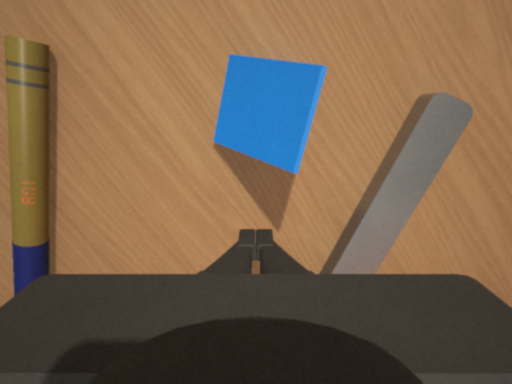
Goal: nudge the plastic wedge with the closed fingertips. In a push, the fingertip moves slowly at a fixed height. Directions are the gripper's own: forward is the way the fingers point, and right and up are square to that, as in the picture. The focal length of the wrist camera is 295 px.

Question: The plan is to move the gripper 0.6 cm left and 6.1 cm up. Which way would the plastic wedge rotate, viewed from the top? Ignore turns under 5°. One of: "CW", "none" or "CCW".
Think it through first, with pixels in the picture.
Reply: The push goes from [255, 236] to [242, 117].
In the picture, it goes mostly up.
The center of mass is at [272, 112].
The push's line passes left of the center of mass.
Pushing up, left of the center of mass, turns it clockwise.
Answer: CW
